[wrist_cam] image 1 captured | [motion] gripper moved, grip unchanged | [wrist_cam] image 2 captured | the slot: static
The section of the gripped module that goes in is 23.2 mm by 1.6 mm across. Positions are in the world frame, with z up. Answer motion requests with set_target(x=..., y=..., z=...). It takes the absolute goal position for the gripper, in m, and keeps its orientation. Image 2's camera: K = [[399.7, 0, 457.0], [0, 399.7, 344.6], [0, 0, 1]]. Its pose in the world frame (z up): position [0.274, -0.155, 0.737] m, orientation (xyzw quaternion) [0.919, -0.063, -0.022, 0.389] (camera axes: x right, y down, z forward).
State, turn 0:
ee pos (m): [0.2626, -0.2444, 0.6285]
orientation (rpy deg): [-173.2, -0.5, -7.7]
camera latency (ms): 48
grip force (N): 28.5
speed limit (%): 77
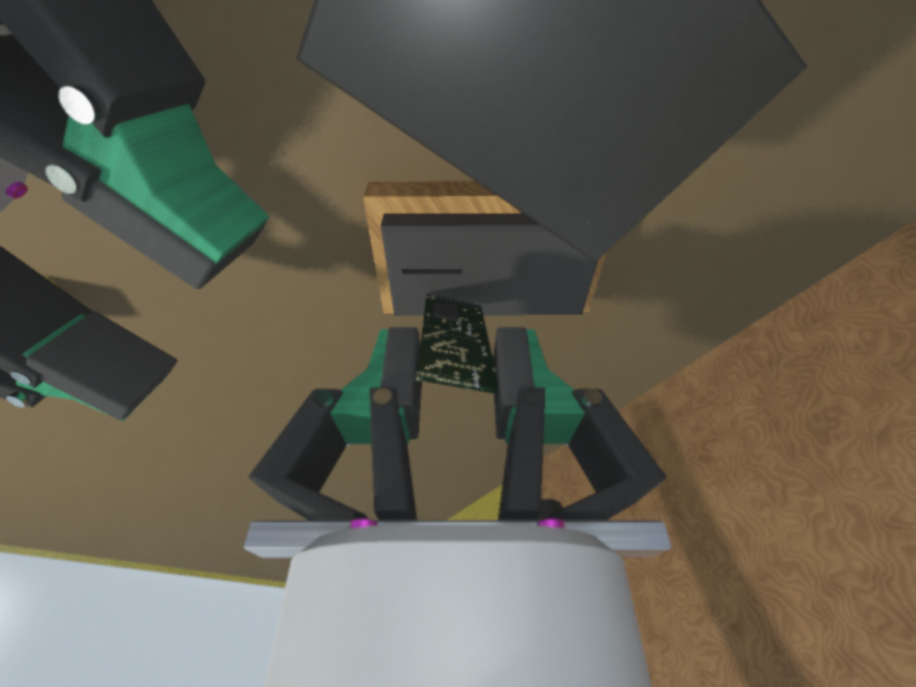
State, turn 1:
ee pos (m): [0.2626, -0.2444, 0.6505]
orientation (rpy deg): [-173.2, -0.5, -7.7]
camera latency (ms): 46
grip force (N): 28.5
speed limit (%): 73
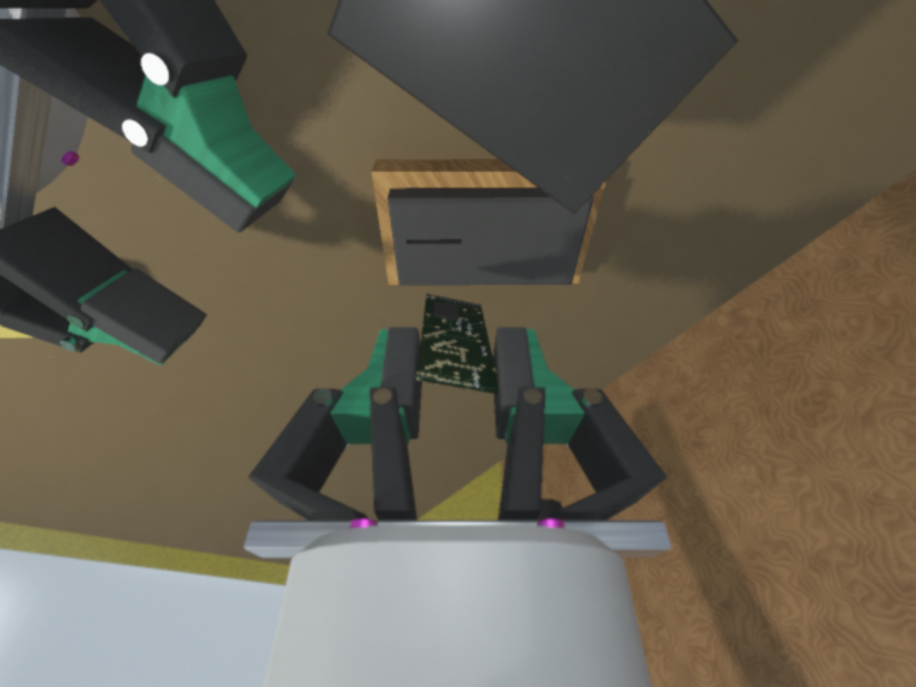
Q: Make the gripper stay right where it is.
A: set_target(x=0.2626, y=-0.2444, z=0.6505)
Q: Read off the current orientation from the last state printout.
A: [-173.2, -0.5, -7.7]
